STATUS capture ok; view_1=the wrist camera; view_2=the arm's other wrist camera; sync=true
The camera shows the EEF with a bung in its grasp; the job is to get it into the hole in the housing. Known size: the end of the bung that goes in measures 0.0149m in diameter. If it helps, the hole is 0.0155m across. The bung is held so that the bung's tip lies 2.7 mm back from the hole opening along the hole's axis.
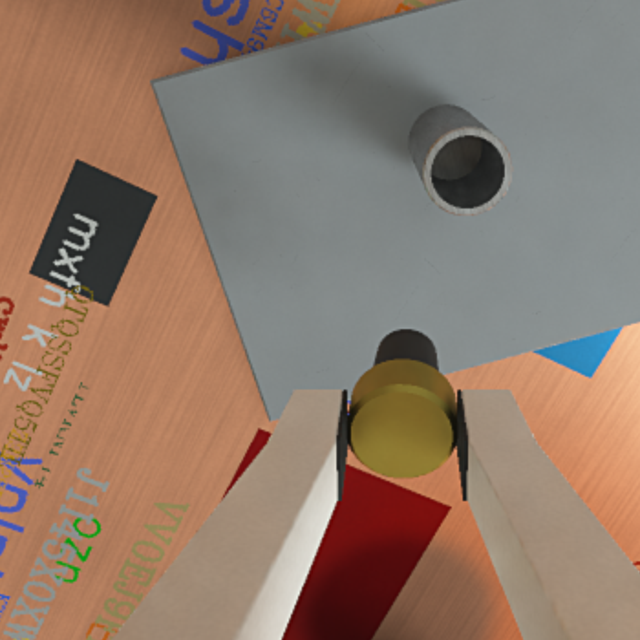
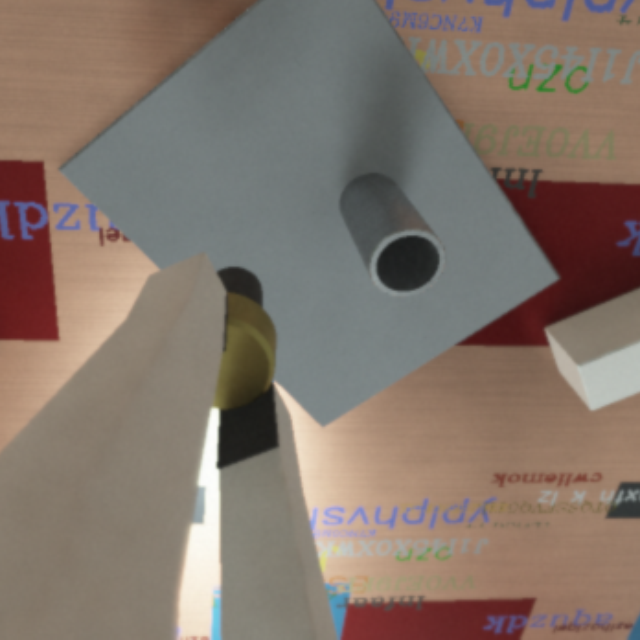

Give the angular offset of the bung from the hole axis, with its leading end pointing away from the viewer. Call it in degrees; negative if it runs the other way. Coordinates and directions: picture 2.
6

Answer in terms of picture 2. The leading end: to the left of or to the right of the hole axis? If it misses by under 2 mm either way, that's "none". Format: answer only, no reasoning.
left

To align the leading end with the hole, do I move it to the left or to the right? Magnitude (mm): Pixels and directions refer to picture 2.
right, 41.0 mm

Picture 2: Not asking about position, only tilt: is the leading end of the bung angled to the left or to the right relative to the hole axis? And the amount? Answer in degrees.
right, 6 degrees

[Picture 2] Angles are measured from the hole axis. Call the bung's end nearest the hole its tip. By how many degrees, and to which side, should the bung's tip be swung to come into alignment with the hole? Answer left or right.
6 degrees, left
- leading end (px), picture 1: [406, 355]
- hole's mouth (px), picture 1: [467, 172]
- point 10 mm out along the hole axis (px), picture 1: [475, 183]
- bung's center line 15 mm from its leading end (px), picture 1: [404, 393]
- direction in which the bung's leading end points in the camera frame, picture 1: [0.04, -0.37, 0.93]
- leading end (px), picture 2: [234, 291]
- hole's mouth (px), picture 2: [407, 264]
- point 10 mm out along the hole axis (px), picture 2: [421, 286]
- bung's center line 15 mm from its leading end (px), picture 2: [227, 326]
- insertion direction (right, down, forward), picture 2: [-0.07, -0.40, 0.92]
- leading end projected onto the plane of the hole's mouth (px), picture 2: [234, 285]
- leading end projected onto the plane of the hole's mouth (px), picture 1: [405, 350]
